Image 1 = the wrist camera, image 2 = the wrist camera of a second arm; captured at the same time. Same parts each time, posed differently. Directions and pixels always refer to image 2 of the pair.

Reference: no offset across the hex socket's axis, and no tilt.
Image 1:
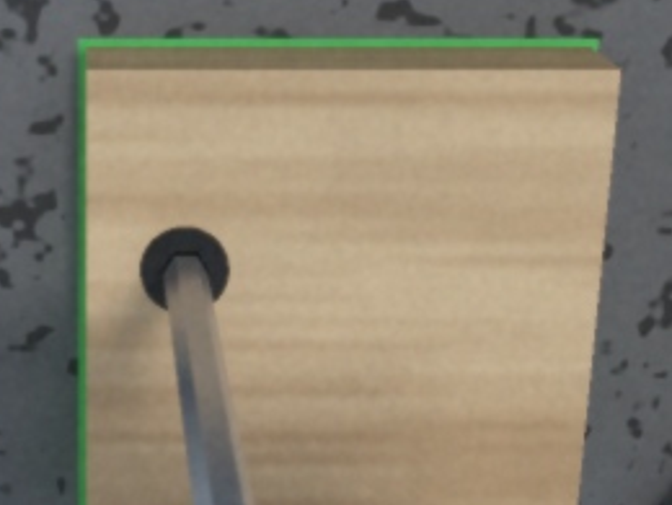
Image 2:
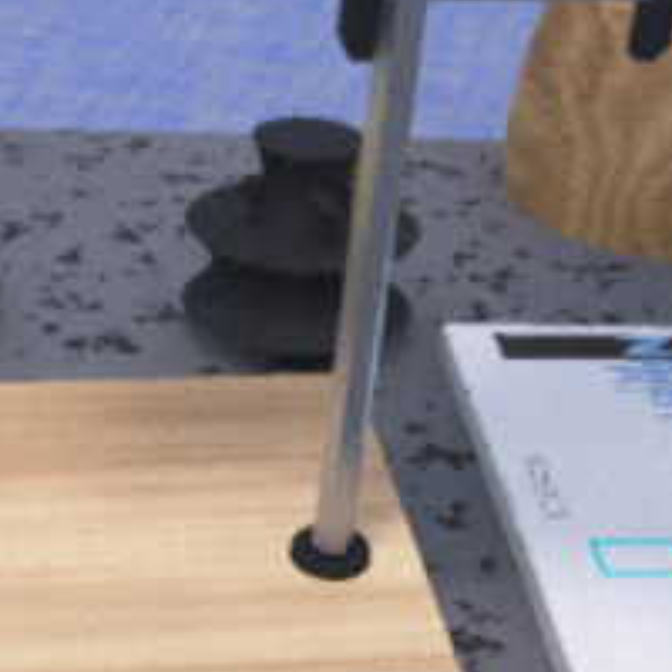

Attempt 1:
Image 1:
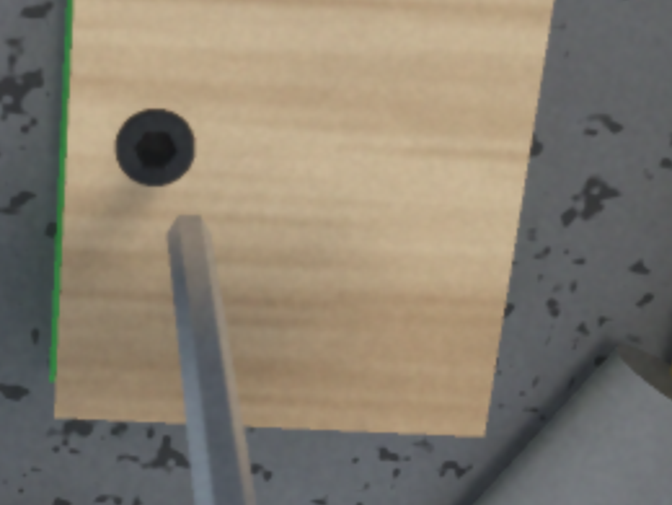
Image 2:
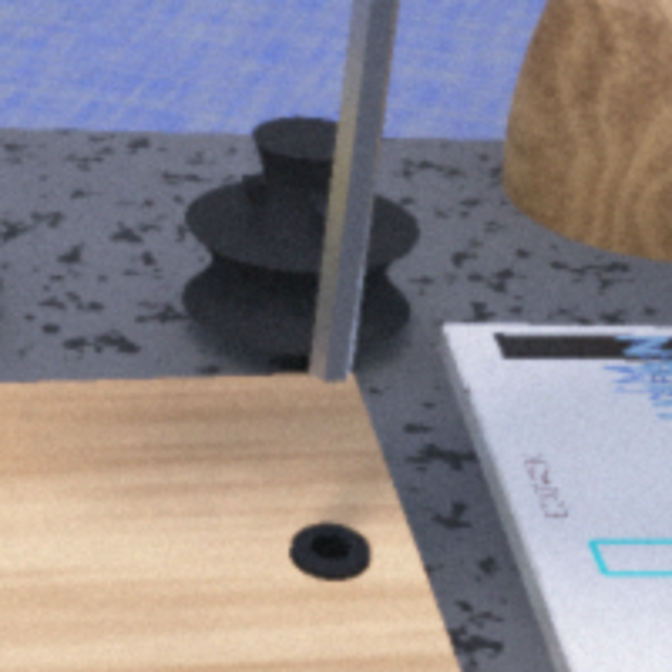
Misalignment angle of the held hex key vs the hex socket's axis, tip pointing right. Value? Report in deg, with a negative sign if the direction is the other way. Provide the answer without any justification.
0
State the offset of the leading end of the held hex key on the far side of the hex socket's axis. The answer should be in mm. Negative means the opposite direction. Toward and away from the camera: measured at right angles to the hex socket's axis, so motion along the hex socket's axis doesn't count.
-0.7
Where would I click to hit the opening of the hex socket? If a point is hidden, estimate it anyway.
(331, 546)
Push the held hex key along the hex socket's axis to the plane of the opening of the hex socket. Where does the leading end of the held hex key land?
(308, 546)
